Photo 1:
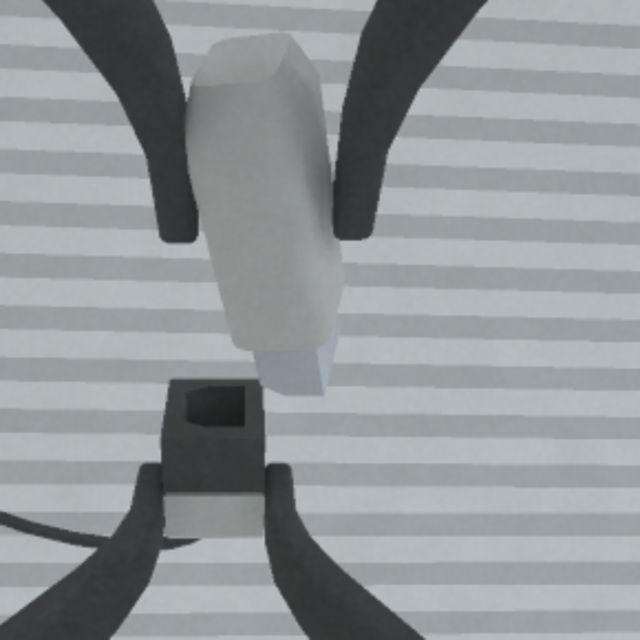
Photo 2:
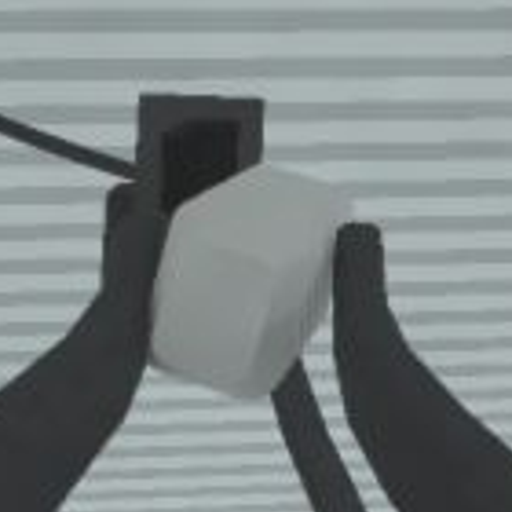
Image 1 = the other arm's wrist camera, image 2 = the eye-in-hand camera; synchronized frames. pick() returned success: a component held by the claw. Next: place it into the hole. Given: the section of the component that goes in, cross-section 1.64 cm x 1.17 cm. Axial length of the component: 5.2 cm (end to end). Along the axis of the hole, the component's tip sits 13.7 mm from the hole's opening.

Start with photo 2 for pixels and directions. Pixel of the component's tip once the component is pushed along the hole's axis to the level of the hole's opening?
(296, 241)

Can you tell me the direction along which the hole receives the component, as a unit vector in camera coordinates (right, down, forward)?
[-0.05, 0.09, 0.99]

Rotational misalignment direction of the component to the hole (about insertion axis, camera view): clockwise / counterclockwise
clockwise

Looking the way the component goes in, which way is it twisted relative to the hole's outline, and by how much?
Clockwise, 15°

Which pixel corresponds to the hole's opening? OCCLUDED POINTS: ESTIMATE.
(198, 172)

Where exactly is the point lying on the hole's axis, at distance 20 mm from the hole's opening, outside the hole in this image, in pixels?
(191, 154)

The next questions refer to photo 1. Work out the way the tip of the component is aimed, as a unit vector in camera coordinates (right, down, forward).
[0.19, 0.65, 0.73]

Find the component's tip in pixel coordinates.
(299, 364)

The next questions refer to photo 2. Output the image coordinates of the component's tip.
(298, 234)

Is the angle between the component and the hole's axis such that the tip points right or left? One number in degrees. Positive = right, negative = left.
12

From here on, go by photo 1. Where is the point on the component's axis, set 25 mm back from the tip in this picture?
(276, 241)

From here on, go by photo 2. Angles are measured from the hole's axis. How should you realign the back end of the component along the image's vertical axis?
Tilt it up

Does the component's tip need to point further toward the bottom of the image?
Yes

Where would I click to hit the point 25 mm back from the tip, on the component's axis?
(263, 265)

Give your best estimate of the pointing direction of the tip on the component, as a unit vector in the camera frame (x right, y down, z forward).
[0.15, -0.15, 0.98]

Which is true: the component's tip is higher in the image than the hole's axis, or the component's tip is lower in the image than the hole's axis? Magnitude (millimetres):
10.6 mm lower

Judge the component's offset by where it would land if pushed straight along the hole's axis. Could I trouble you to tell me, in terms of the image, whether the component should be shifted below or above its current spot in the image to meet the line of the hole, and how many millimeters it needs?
Above, 10.6 mm

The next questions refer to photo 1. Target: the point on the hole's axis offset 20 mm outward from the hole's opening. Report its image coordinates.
(212, 309)

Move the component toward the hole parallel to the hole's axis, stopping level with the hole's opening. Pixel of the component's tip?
(296, 432)

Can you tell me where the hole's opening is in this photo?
(214, 405)

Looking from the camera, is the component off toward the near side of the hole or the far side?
Near side

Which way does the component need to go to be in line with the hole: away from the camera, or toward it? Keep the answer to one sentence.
It needs to go away from the camera.
